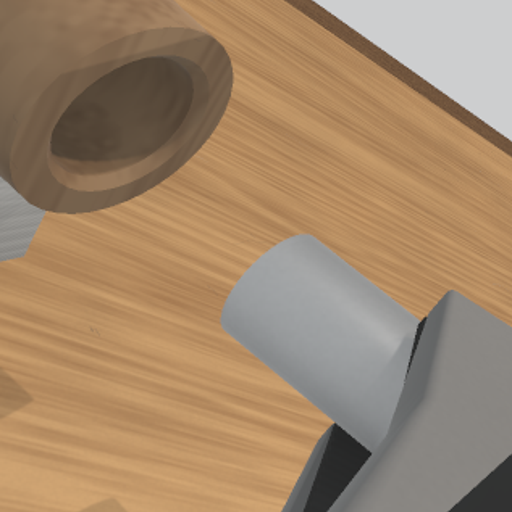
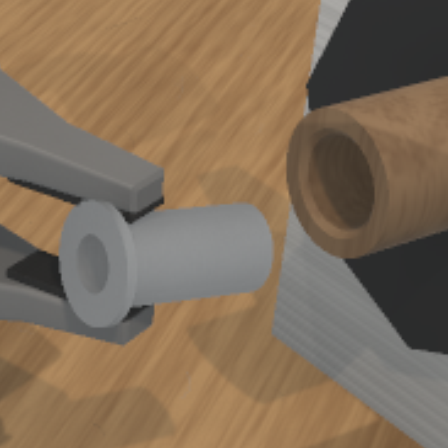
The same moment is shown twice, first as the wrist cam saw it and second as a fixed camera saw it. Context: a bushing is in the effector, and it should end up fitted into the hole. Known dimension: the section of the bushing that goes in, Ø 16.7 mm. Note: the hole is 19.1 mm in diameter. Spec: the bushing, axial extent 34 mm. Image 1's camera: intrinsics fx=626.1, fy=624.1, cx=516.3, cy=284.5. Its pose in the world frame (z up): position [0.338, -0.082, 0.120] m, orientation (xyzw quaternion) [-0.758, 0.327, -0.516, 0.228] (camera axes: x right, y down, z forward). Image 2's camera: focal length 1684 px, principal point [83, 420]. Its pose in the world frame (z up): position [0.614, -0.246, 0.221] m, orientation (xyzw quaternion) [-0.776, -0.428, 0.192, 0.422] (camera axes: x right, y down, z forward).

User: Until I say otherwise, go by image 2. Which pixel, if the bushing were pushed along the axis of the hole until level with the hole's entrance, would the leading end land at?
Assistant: [343, 218]
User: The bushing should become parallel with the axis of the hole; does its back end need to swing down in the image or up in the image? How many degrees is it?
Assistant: Down, 8°
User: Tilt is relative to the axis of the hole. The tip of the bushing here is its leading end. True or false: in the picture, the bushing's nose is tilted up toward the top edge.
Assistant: False
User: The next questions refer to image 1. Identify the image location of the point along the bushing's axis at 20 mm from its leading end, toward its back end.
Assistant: [387, 377]
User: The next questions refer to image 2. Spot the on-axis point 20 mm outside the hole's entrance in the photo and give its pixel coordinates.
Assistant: [255, 206]
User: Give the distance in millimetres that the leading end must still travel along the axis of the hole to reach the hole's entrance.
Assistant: 24 mm
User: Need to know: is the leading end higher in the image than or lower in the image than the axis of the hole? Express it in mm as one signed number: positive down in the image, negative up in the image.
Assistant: +7
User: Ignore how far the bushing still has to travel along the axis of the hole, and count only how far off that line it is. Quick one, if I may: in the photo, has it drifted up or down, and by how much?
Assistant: Down, 7 mm
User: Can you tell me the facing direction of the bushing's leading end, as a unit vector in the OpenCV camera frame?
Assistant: [0.85, -0.14, 0.52]
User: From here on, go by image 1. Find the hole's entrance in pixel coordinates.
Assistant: [135, 126]
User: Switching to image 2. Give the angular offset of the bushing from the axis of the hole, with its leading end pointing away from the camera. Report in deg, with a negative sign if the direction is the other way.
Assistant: +1
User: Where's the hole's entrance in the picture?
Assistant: [335, 184]
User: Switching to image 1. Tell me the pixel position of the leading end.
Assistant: [272, 284]
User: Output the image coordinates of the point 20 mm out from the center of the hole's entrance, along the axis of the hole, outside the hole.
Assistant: [252, 235]
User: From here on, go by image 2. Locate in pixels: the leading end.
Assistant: [245, 247]
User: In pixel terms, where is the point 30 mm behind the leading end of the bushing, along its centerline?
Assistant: [111, 262]
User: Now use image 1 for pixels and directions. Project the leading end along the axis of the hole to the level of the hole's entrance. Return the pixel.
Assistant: [139, 159]
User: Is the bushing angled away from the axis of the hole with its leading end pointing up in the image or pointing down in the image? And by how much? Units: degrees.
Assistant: Down, 4°
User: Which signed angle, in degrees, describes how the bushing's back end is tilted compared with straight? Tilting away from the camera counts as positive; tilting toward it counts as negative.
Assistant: -7°
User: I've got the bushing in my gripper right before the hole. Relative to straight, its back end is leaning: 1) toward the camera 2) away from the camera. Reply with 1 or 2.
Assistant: 1
